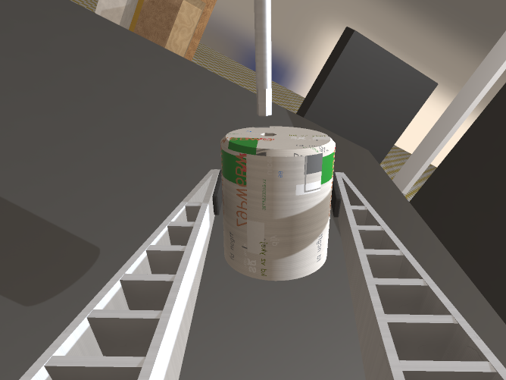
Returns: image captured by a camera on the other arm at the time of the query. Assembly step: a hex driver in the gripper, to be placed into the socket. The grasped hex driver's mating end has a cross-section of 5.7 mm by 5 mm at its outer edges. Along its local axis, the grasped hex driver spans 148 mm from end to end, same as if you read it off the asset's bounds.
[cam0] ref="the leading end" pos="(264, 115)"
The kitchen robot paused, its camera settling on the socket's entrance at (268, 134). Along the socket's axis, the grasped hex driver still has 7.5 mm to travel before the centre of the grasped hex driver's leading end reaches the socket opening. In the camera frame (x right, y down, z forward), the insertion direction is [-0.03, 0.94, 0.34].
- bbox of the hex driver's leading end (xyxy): [257, 113, 271, 116]
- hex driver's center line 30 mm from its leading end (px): (263, 28)
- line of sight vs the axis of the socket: 78°
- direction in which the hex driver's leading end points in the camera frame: [-0.01, 0.92, 0.38]
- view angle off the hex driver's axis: 79°
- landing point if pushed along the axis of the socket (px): (264, 134)
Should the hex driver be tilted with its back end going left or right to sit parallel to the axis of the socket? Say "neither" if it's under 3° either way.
neither
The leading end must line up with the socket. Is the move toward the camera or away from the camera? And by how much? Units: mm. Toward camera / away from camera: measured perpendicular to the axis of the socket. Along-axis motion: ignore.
away, 0.9 mm
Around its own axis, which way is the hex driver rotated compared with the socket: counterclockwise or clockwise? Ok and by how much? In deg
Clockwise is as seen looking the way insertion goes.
Can't tell exactly from this view: probably between 33° clockwise and 2° clockwise. I'd look again from closer, or from another side.
